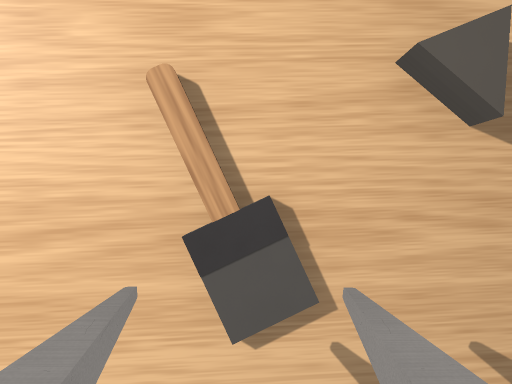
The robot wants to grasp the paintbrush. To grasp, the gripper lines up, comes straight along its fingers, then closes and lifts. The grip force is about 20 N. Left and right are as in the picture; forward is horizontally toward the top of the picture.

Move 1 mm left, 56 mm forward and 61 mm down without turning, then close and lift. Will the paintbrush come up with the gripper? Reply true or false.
false

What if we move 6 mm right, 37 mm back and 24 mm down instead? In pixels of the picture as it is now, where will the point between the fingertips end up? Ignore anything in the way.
[255, 357]

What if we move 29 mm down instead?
[241, 273]

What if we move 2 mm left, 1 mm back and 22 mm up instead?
[234, 315]

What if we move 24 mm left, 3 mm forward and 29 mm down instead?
[191, 267]
